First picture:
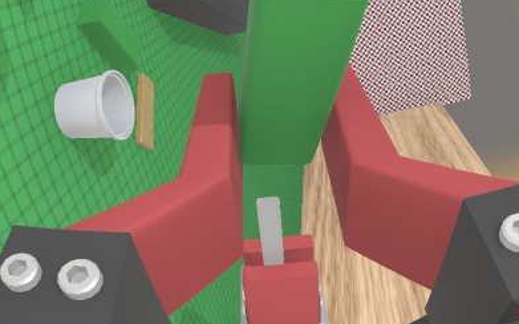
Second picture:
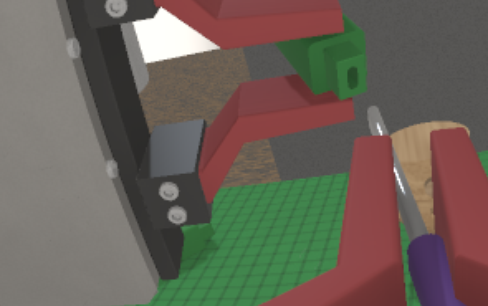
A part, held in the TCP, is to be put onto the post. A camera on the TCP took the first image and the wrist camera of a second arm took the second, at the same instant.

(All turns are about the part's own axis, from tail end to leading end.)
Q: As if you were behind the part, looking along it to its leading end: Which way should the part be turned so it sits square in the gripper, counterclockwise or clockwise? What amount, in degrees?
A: counterclockwise, 1 deg
